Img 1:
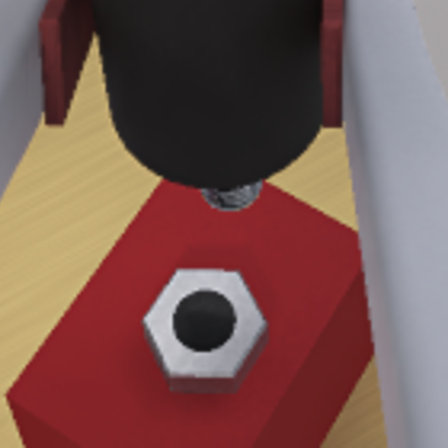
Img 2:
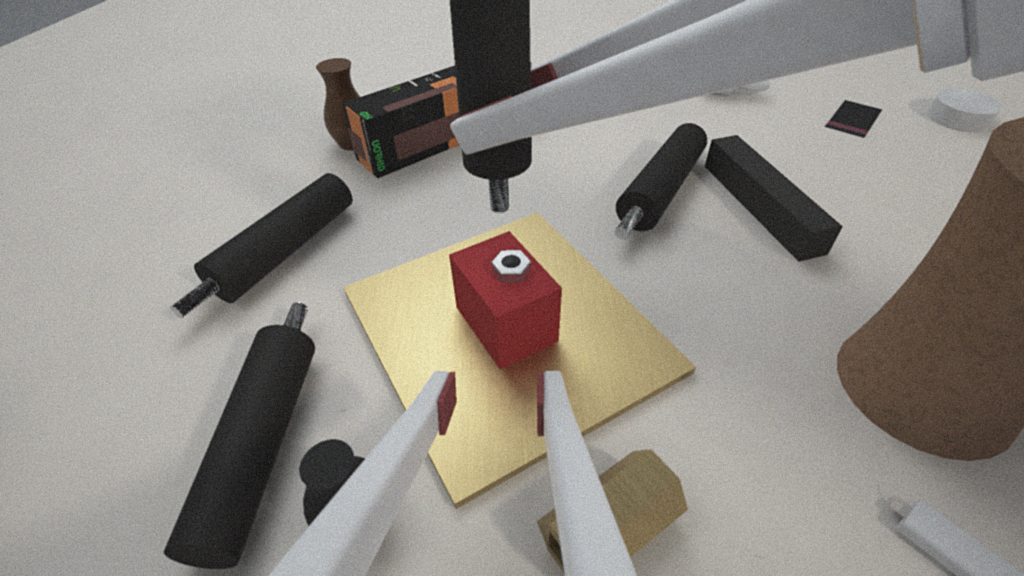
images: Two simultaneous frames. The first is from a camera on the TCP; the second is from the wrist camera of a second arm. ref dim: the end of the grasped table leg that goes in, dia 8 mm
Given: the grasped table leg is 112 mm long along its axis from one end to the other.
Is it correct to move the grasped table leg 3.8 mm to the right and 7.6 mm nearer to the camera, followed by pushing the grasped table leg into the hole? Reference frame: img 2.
Yes. It's already straight, so go ahead.
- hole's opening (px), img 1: [204, 320]
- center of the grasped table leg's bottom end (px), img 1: [230, 184]
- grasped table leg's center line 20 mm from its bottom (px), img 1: [220, 97]
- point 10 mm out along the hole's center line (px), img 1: [198, 285]
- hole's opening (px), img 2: [511, 261]
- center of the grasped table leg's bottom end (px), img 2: [499, 208]
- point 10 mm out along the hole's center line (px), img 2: [510, 243]
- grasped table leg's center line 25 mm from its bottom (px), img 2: [497, 153]
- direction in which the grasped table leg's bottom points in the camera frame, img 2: [0.02, 0.70, 0.71]
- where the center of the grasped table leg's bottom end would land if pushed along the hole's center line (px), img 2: [501, 249]
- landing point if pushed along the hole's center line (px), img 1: [240, 268]
